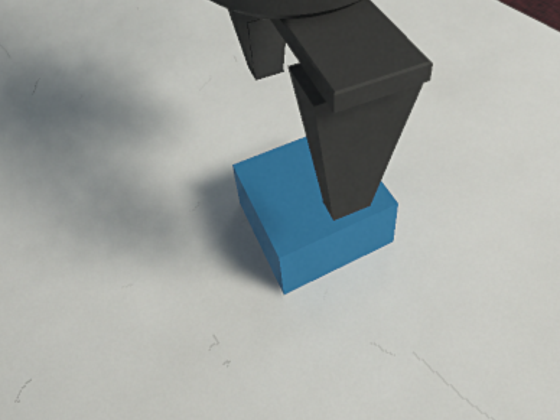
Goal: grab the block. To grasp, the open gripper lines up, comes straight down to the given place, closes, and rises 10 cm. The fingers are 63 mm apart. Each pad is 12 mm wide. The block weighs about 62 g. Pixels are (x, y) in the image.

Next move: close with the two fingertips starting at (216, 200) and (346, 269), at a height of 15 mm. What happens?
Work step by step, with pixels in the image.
Way in: clear.
The fingers overlap it by 12 mm from their tips.
They meet a corner or a slope.
That's too steep for friction to hold.
Answer: It slips out as the fingers close.
